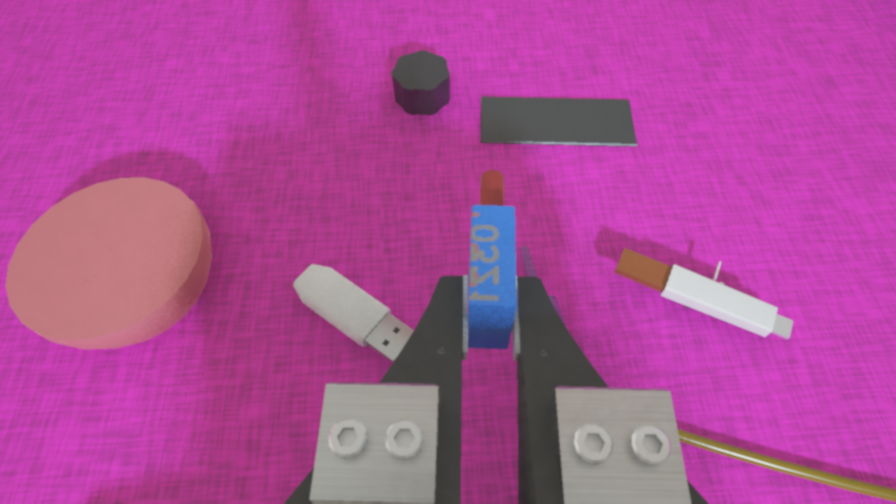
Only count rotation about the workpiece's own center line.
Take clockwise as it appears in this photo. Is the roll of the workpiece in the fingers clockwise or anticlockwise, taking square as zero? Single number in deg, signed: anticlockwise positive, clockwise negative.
0
